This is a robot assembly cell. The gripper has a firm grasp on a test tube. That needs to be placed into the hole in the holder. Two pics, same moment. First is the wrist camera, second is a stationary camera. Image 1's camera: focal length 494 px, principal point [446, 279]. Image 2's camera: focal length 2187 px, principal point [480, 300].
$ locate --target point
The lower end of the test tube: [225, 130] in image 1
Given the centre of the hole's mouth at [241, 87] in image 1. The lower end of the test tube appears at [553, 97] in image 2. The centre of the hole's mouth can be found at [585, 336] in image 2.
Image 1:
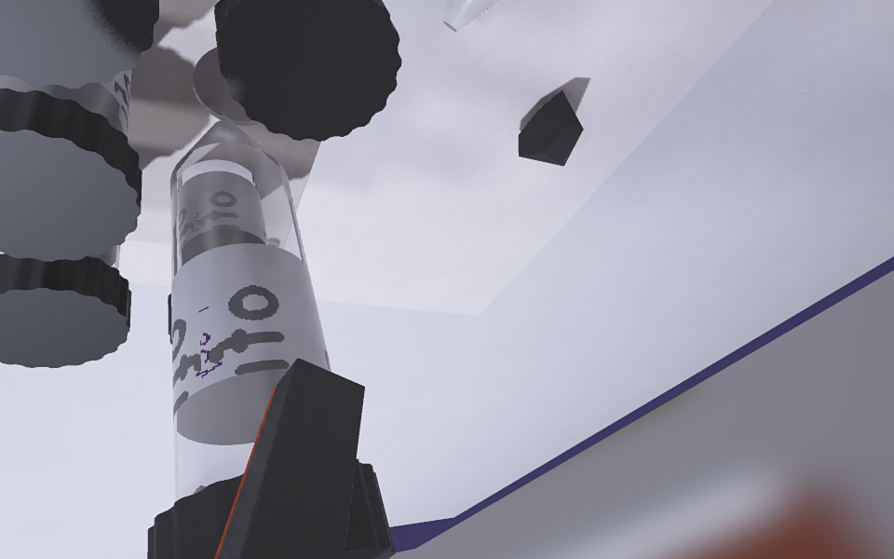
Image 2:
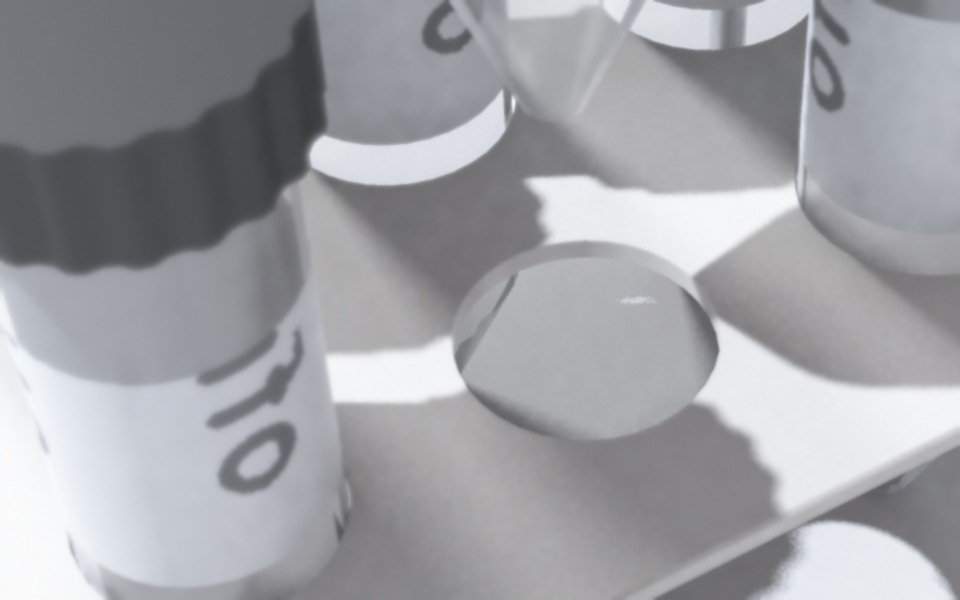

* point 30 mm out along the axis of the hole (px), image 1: [252, 148]
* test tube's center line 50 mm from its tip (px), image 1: [243, 273]
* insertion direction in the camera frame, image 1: [-0.33, -0.76, 0.57]
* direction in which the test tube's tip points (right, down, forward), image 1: [-0.33, -0.76, 0.57]
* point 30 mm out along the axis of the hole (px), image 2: [580, 109]
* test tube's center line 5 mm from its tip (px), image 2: [552, 56]
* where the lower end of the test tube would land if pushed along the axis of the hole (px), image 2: [560, 291]
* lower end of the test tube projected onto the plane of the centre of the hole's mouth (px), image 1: [218, 78]
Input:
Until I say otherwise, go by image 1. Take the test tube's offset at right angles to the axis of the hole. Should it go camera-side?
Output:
No.
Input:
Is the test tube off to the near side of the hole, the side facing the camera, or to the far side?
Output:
near
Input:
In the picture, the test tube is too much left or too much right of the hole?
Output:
Too much left
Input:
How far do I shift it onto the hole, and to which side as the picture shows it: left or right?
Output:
6.0 mm to the right
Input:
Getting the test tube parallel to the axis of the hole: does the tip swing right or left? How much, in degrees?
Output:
0°
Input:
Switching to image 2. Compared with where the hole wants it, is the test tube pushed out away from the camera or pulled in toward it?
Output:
Pushed out
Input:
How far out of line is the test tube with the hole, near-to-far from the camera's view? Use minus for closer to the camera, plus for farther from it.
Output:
+6.2 mm
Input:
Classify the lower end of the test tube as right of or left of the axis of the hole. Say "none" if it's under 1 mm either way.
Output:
left
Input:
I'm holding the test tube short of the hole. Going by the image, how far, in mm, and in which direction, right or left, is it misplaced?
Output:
2.3 mm, left
